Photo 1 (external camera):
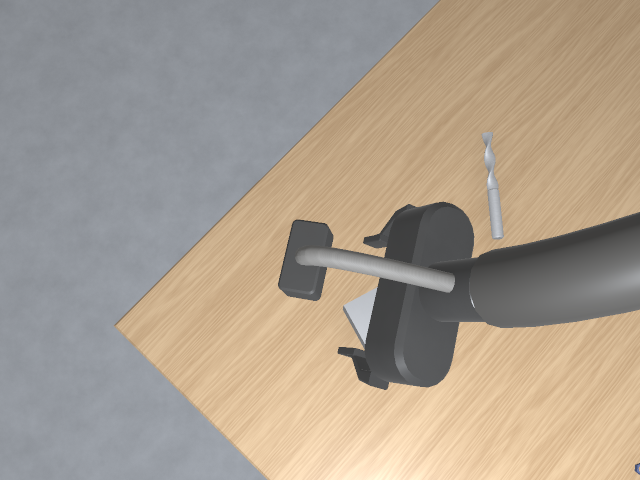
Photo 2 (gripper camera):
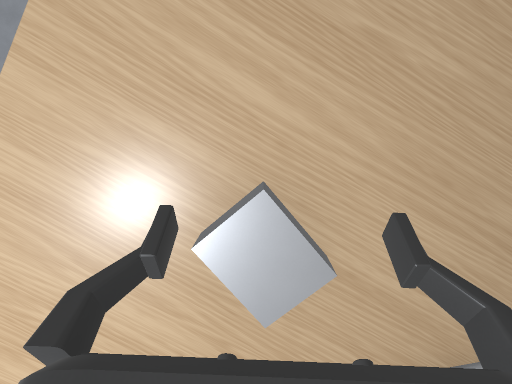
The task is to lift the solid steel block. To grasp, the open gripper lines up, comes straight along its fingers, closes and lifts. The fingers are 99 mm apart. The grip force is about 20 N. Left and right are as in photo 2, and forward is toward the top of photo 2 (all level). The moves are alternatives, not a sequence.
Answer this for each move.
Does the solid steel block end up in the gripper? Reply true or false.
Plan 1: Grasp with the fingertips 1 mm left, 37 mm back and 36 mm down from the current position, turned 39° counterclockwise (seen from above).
true
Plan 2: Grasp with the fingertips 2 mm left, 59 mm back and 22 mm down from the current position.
false
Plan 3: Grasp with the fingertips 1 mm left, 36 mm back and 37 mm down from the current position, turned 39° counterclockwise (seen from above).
true
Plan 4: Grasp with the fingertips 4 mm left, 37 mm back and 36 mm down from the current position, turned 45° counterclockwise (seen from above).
true
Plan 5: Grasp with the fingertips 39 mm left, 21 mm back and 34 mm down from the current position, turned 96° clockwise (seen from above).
false
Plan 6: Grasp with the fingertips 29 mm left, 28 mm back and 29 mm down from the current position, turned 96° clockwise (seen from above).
false
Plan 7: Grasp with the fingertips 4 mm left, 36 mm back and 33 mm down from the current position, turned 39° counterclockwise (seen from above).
true
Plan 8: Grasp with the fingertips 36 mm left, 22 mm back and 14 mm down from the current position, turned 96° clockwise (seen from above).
false
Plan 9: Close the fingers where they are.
false
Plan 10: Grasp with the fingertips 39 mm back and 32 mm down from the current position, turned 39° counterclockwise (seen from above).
true
